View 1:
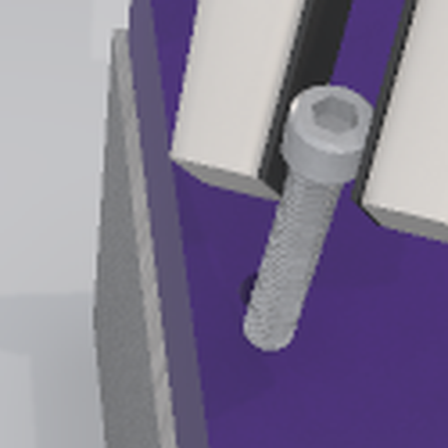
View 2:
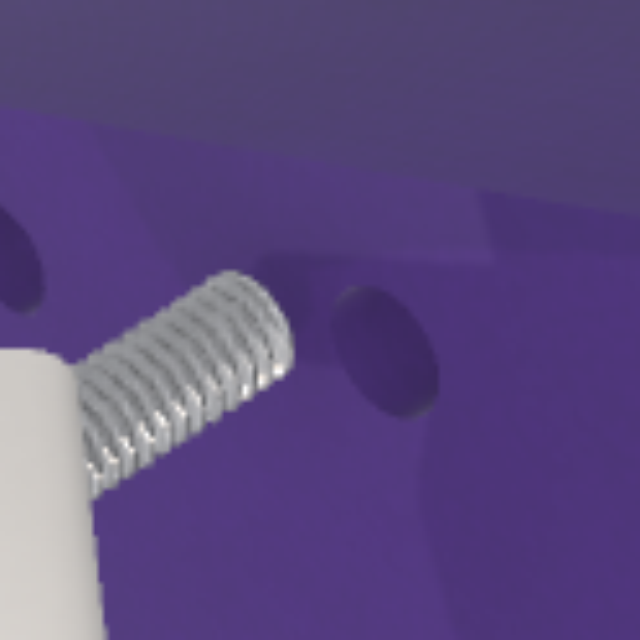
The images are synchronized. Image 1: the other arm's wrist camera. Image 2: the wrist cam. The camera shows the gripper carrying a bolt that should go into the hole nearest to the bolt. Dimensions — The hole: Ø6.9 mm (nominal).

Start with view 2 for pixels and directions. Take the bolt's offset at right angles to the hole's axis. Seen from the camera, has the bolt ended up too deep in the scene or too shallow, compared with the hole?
Too deep
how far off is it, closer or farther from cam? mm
farther, 6 mm
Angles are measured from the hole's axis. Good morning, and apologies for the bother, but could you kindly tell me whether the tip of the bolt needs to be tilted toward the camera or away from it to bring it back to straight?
Away
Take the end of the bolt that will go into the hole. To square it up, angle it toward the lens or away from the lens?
Away from the lens
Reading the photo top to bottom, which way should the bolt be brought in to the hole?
Toward the bottom
